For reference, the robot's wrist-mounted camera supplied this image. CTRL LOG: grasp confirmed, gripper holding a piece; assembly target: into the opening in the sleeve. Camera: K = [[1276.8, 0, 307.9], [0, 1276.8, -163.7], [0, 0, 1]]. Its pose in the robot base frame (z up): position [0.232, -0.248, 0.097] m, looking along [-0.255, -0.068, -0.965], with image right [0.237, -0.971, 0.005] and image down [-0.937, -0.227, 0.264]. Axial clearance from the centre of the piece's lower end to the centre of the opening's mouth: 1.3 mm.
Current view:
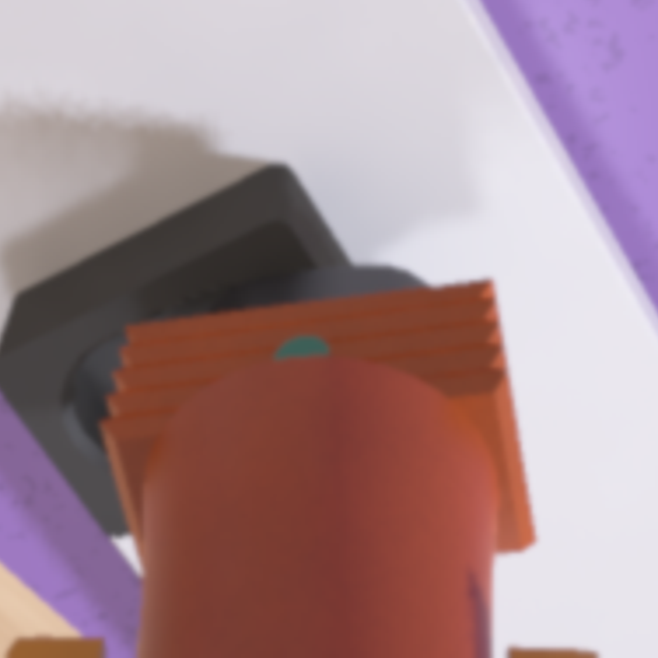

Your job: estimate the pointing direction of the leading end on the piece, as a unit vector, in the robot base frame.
[0.04, -0.04, -1.00]
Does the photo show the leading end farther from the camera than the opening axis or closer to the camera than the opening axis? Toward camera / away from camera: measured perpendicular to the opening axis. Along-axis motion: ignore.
Closer
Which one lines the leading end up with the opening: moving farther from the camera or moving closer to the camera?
Farther
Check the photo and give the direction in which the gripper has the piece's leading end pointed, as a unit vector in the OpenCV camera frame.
[0.04, -0.29, 0.96]
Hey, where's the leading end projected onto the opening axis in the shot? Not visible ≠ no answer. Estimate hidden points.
(193, 394)
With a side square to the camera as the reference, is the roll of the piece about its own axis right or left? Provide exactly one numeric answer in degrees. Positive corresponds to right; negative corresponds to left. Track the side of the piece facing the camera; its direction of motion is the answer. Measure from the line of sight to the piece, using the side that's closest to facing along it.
-12.0
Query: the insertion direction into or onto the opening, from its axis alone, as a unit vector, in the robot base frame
[0.00, 0.00, -1.00]
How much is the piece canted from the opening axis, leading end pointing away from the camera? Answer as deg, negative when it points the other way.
-1.7
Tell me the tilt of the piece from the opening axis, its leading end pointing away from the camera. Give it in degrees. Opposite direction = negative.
-1.7
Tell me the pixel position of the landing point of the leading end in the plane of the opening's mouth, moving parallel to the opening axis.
(325, 324)
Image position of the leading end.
(326, 332)
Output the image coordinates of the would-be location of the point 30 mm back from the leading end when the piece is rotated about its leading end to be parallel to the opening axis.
(333, 570)
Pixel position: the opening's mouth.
(194, 385)
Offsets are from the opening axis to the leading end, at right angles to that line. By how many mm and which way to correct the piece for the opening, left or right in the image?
13.5 mm left
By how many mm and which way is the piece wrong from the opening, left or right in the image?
13.5 mm right
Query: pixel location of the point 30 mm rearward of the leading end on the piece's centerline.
(317, 578)
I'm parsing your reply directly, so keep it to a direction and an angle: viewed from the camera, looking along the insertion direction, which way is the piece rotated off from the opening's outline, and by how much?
clockwise 19.0°
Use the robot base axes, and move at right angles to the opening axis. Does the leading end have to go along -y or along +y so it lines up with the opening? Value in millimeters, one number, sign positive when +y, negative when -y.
11.8
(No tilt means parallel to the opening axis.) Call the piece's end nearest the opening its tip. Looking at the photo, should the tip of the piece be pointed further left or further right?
It should be pointed further left.
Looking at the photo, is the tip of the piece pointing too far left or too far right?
It's pointing too far right.
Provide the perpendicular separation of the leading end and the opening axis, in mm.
15.8 mm
